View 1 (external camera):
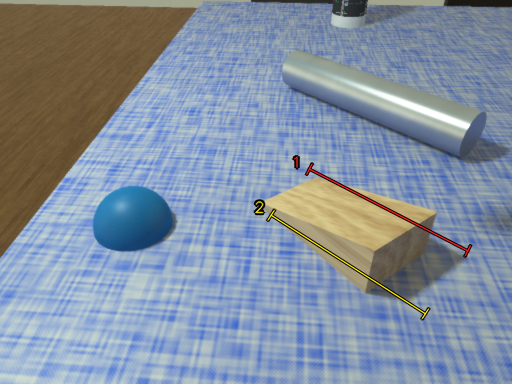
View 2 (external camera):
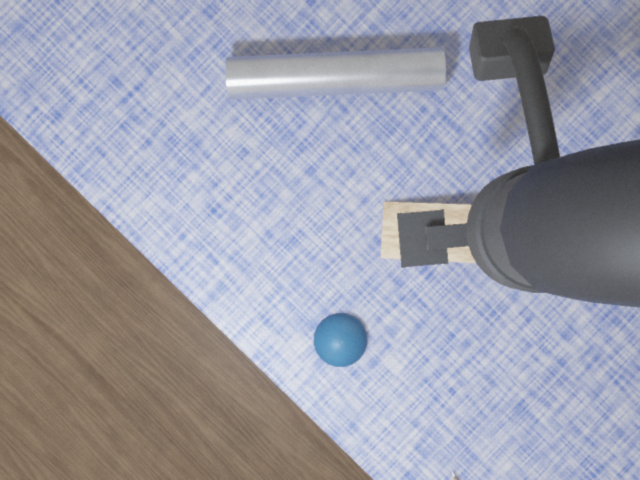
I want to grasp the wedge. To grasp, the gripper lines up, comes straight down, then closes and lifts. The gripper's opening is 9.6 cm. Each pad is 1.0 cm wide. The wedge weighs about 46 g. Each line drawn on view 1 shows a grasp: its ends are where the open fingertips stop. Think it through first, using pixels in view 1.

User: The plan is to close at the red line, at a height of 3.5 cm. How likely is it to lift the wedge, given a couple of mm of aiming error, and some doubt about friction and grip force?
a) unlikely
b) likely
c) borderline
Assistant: Open fingertips: (309, 169) and (467, 250)
Way in: clear.
Between the pads: nothing. They close 0.4 cm short of it.
Answer: a
